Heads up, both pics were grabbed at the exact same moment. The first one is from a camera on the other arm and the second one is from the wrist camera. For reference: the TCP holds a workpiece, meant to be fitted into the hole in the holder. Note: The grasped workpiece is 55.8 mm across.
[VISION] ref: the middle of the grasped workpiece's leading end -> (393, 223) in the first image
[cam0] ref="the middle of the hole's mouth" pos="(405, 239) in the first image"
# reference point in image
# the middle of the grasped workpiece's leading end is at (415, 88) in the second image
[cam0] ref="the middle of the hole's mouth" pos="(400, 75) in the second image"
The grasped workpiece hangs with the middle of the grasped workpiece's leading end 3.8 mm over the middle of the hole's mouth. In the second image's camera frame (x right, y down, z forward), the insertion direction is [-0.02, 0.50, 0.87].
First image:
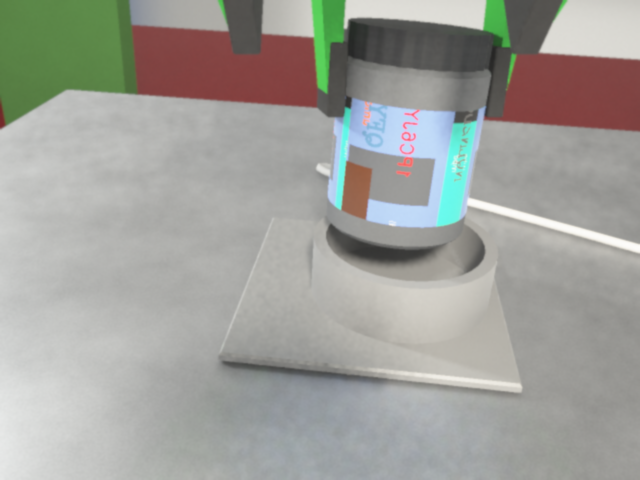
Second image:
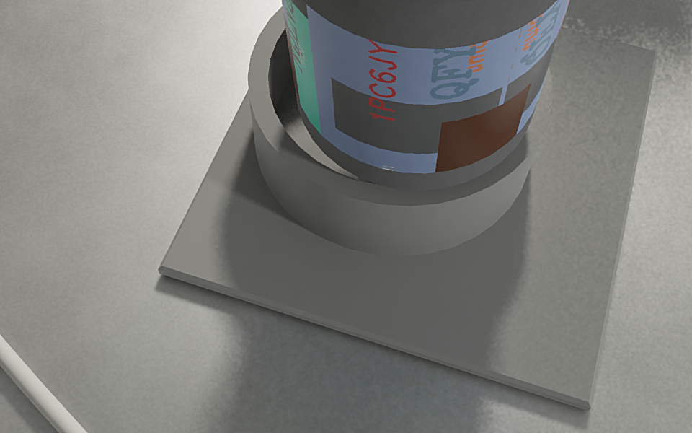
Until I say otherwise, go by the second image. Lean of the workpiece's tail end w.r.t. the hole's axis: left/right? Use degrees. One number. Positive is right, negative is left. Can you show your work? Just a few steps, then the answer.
Lower end at (415, 88)
20 mm back along its center line: (419, 35)
If it were straight, that would be at (423, 29)
The difference has a component of 3.9 px left
At about 4.69 px/mm, that's 3.9 / 4.69 = 0.8 mm
Its tail end leans asin(0.8 / 20) = 2° that way, so its lower end points right
=> -2

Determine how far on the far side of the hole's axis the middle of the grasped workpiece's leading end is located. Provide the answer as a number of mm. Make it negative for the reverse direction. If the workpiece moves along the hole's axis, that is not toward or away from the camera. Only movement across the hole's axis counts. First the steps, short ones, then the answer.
The second image: lower end at (415, 88), hole at (400, 75)
The first image: lower end at (393, 223), hole at (405, 239)
Let g be the gap along the axis, d the offset away from the second image's camera, and s the offset to the right in the second image
s ≈ 4.0 mm
In the second image it looks -2.7 mm out along the axis: 0.64 g + 0.77 d - 0.01 s = -2.7
In the first image it looks 5.9 mm out along the axis: 0.89 g - 0.45 d - 0.11 s = 5.9
Solving: g = 3.8 mm, d = -6.6 mm
=> -6.6

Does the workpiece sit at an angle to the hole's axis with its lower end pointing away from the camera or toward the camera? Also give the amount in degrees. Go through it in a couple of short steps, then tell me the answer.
Lower end at (415, 88)
20 mm back along its center line: (419, 35)
If it were straight, that would be at (423, 29)
The difference has a component of 6.1 px toward the camera
At about 3.52 px/mm, that's 6.1 / 3.52 = 1.7 mm
Its tail end leans asin(1.7 / 20) = 5° that way, so its lower end points away from the camera
=> Away, 5°

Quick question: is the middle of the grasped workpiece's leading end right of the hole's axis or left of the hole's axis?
Right
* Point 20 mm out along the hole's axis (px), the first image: (410, 194)
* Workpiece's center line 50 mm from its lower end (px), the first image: (410, 101)
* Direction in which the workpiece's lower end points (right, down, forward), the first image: [-0.09, 0.92, 0.38]
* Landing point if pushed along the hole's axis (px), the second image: (413, 98)
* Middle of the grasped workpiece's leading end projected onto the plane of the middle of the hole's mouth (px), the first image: (392, 231)
